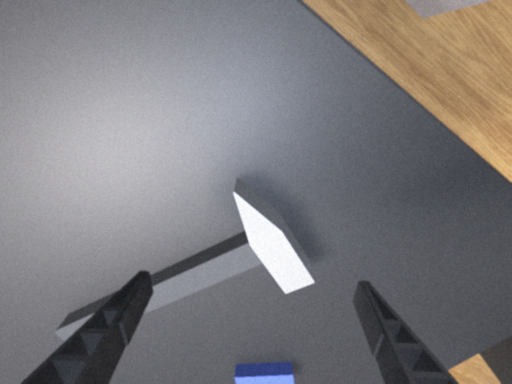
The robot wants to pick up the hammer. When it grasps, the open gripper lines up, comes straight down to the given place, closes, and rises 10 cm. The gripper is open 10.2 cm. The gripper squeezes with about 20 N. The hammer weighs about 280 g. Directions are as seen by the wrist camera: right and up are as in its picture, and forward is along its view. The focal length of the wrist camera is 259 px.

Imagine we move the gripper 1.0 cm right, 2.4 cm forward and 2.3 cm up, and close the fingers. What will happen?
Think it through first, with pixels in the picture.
Open fingertips: (184, 228) and (356, 236)
Their height above the table: 2.4 cm
Way in: clear.
Between the pads: nothing. They close 0.3 cm short of it.
Answer: The fingers miss it, and close on air.

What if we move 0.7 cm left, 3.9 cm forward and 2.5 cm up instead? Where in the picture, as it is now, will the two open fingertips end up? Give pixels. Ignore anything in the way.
(164, 222) and (321, 229)

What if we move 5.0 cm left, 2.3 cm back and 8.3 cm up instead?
(7, 101) and (254, 111)

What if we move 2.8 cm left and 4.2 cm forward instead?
(134, 260) and (288, 266)
